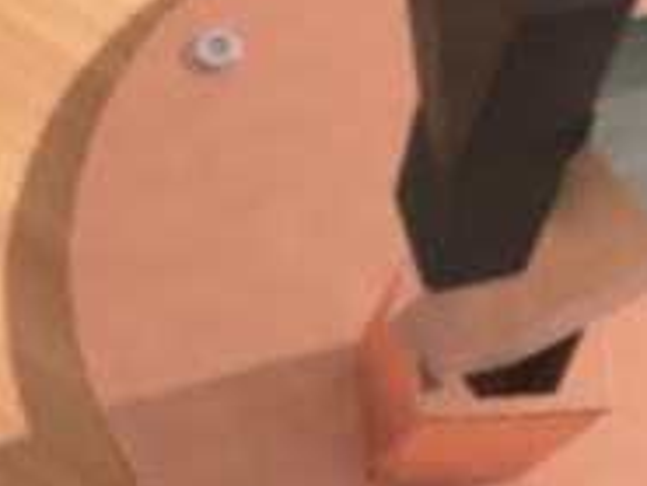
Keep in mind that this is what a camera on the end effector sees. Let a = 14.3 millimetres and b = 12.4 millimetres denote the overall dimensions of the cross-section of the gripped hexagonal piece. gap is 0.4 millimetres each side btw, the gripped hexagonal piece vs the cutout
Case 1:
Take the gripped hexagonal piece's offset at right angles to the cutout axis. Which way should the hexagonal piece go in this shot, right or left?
It should go right.
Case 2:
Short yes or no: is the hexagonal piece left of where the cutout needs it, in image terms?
Yes
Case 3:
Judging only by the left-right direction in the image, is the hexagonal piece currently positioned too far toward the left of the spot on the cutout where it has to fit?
Yes
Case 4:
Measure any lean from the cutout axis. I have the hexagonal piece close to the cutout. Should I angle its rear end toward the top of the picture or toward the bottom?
Top
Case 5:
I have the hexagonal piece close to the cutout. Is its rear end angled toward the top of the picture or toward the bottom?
Bottom
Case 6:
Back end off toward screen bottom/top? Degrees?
Toward screen bottom, 5.8°
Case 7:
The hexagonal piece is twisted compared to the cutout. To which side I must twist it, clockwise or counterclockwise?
Clockwise
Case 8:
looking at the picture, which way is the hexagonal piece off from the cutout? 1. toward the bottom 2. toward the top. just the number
2
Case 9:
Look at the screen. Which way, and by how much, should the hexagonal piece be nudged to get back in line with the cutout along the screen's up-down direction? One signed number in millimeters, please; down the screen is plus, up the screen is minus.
+1 mm
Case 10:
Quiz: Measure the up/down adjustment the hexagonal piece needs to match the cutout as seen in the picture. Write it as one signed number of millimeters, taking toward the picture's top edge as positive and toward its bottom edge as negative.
-1 mm
